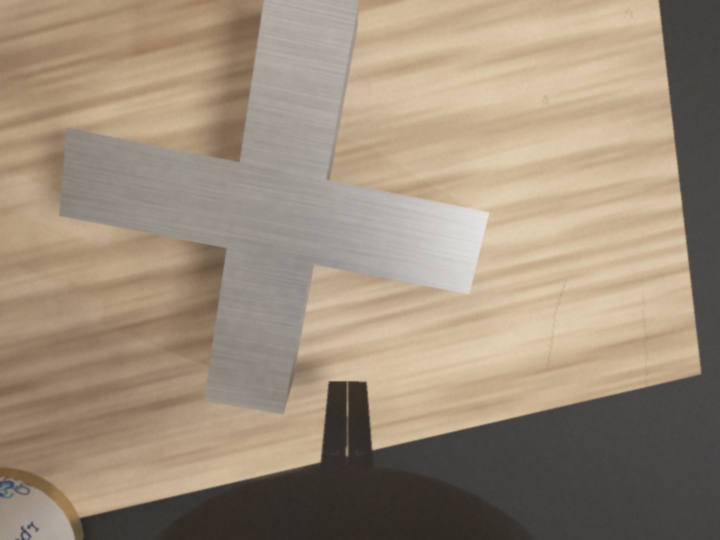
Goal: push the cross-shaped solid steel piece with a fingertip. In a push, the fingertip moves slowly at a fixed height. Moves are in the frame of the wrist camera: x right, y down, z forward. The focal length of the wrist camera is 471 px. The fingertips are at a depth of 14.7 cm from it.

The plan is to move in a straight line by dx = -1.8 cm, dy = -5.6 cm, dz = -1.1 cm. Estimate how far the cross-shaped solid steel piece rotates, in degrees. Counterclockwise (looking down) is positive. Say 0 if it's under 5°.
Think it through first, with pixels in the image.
The push goes from (347, 395) to (285, 210).
In the image, it goes mostly up.
The center of mass is at (281, 212).
The push's line passes through the center of mass.
Pushing up, through the center of mass, slides it with almost no turn.
Answer: 0

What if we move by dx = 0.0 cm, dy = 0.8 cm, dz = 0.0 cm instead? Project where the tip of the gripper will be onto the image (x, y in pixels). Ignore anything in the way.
(348, 421)
